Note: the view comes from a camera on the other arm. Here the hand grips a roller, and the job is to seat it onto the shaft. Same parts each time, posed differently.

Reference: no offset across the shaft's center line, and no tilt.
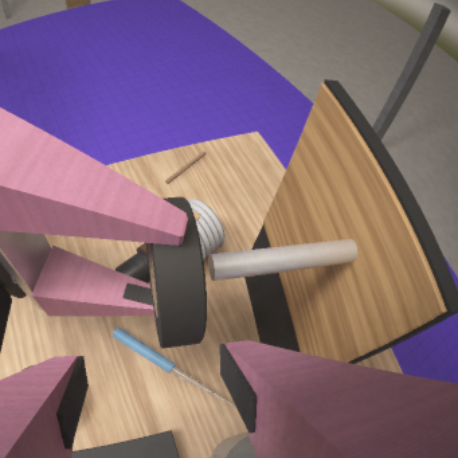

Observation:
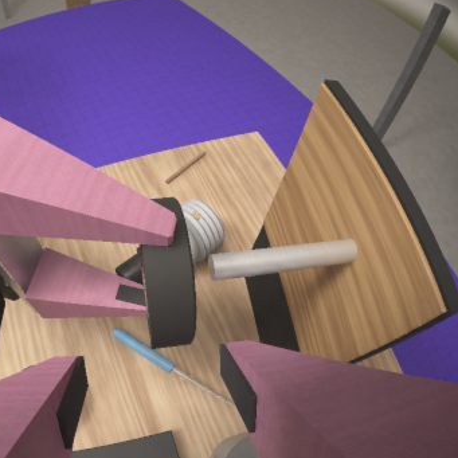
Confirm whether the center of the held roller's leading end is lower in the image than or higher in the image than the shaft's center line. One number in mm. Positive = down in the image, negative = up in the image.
-0.2
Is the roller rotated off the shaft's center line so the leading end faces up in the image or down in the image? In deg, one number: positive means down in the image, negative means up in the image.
0
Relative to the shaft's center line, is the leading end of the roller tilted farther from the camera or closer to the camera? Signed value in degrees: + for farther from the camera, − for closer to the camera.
0
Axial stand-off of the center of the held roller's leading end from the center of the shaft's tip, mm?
10.7 mm

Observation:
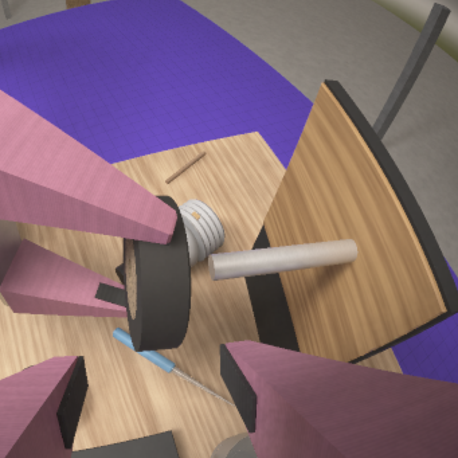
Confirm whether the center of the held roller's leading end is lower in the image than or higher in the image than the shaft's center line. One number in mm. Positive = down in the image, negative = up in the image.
-0.1
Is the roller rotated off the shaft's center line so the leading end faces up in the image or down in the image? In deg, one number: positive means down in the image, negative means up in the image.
+3
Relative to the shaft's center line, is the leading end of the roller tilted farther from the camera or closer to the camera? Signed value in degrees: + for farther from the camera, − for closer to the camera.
+7
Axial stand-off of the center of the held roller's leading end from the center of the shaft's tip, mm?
15.3 mm

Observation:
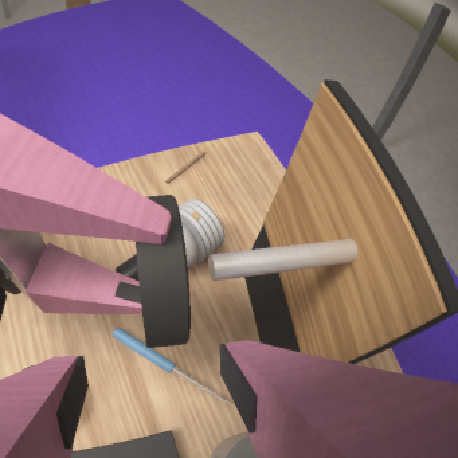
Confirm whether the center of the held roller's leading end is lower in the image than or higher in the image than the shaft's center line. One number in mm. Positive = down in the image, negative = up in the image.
-0.7
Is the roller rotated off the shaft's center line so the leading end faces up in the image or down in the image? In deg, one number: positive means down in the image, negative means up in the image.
+1
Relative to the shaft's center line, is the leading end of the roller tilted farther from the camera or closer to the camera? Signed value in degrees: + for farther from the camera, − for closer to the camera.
-2
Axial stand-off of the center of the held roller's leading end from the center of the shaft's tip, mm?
11.7 mm

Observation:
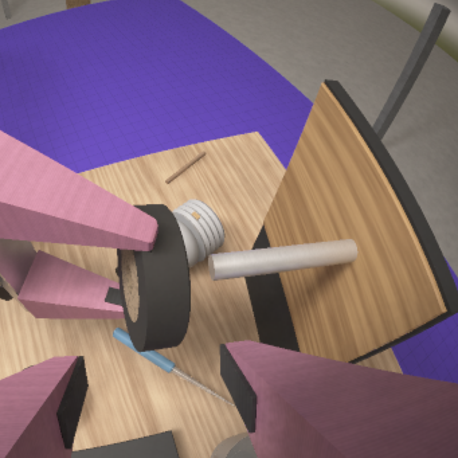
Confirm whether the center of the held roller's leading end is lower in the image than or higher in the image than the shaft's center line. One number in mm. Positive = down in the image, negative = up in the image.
+1.0
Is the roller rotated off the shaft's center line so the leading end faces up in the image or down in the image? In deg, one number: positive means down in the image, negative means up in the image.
+1
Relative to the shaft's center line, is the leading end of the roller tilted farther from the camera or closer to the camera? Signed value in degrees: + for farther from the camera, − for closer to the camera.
+11
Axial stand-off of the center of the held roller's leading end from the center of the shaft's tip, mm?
16.1 mm

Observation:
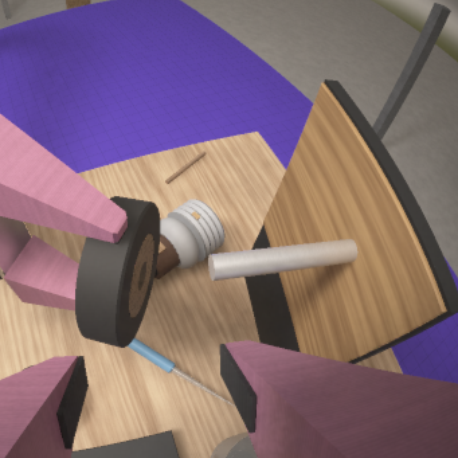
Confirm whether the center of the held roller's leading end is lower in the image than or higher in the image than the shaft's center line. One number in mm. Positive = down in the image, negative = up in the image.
+0.2
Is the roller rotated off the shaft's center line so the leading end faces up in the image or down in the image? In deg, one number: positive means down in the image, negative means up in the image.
+18
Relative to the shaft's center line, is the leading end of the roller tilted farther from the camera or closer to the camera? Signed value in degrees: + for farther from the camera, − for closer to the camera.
-13
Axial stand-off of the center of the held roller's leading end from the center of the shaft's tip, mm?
24.9 mm

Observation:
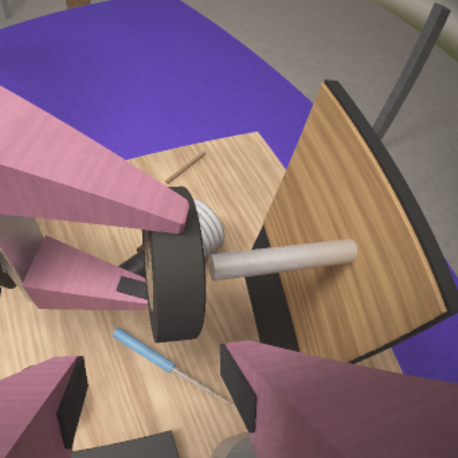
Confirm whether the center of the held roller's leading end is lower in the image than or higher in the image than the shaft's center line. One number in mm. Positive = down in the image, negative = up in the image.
-2.6
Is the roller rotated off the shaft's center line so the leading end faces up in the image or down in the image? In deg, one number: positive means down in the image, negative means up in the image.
+2
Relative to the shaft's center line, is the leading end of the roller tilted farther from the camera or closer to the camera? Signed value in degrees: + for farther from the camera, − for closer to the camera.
+2
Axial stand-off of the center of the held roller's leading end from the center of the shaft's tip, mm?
8.8 mm

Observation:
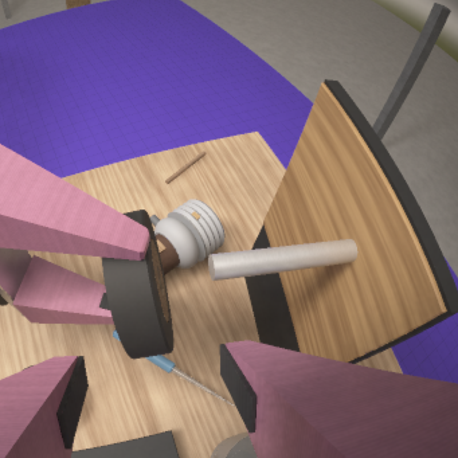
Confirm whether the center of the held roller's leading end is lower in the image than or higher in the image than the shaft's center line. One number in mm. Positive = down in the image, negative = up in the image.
+2.5
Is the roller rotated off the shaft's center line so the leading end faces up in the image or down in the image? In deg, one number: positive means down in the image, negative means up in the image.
-4
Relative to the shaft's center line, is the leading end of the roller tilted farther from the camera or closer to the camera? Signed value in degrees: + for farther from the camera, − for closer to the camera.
-9
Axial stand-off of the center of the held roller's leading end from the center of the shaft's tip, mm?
18.7 mm
